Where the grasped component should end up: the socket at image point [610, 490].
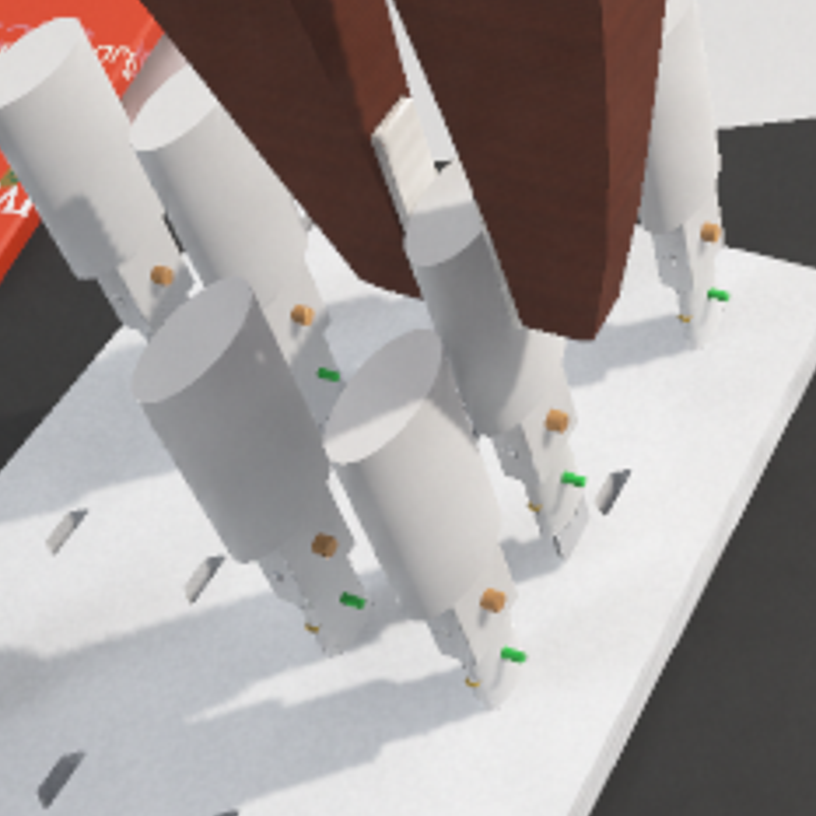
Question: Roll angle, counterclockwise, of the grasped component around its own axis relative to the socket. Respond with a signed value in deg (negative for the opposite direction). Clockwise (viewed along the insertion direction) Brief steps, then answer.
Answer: Across its tip, its midline runs from (563, 536) to (579, 540)
Matched to the socket, that would run from (563, 535) to (578, 540)
So it's rolled about 1° counterclockwise
Answer: 1
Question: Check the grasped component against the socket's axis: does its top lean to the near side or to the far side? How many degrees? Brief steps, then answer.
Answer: Tip at (571, 538)
50 mm back along its center line: (466, 217)
If it were straight, that would be at (466, 198)
The difference has a component of 17.6 px to the near side
At about 8.23 px/mm, that's 17.6 / 8.23 = 2.1 mm
Its top leans asin(2.1 / 50) = 2° that way, so its tip points to the far side
Answer: near side, 2°
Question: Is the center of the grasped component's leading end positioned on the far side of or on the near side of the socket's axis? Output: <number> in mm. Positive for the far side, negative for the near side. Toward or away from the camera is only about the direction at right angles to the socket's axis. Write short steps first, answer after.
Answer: Tip at (571, 538), socket at (610, 490)
Gap along the axis ≈ 1.0 mm
Pushed straight in, it lands at (572, 543)
Its miss has a component of 40.8 px to the near side
Scale that way ≈ 7.37 px/mm
Offset = 40.8 / 7.37 = 5.5 mm
Answer: -5.5
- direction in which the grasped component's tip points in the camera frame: [0.07, 0.57, 0.82]
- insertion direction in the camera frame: [0.07, 0.61, 0.79]
